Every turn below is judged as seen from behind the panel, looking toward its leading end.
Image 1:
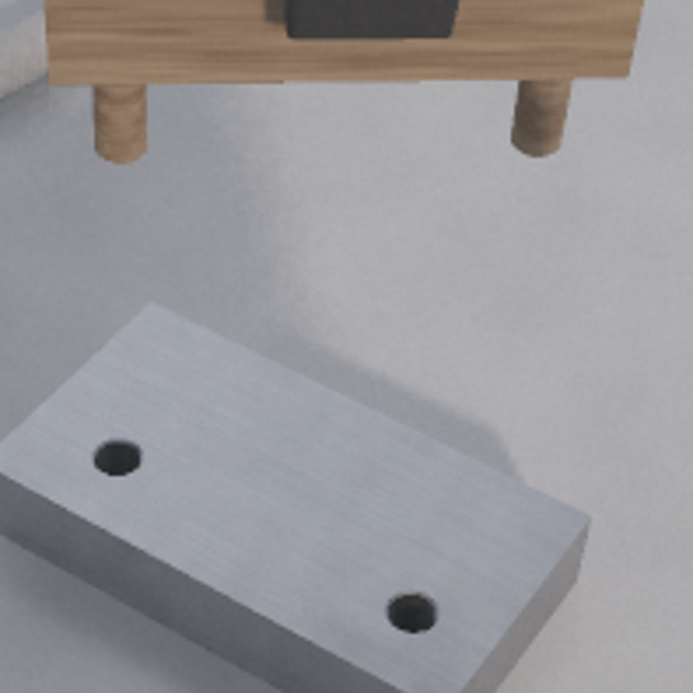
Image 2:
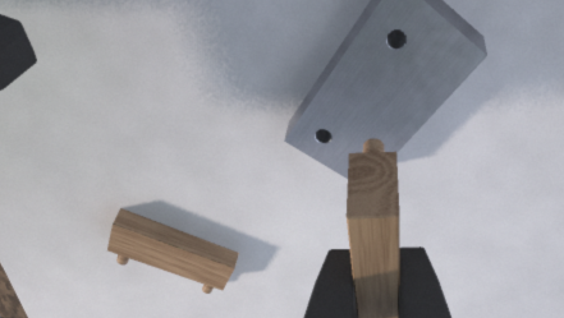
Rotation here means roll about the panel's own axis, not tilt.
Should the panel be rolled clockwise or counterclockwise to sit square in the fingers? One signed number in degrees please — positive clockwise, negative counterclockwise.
0.0
